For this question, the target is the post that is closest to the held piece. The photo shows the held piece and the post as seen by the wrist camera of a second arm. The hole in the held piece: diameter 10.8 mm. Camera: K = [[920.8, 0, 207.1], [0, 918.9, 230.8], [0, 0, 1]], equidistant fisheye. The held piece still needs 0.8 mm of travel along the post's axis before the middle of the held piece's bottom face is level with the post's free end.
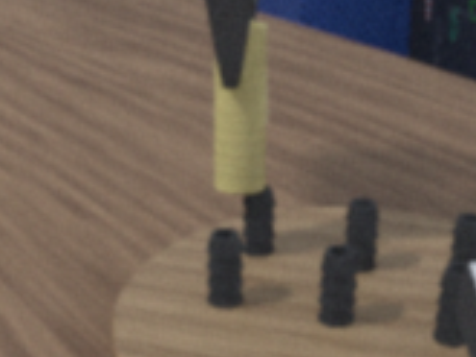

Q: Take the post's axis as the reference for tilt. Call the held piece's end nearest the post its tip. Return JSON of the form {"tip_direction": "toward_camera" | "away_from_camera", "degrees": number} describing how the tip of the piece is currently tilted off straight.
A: {"tip_direction": "toward_camera", "degrees": 6}
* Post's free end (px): (259, 189)
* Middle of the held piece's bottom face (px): (240, 186)
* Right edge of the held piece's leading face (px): (264, 187)
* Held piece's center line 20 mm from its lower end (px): (240, 121)
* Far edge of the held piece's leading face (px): (240, 179)
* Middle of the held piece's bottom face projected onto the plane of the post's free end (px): (240, 189)
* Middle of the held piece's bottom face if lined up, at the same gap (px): (259, 186)
